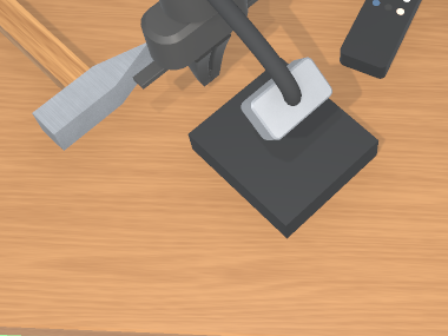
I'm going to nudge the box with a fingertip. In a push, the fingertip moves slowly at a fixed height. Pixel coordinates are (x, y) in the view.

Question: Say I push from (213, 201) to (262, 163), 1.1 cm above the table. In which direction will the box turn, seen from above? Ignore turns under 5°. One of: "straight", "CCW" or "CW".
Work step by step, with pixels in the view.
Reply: In the view, it goes mostly right.
The center of mass is at (284, 144).
The push's line passes through the center of mass.
Pushing right, through the center of mass, slides it with almost no turn.
Answer: straight
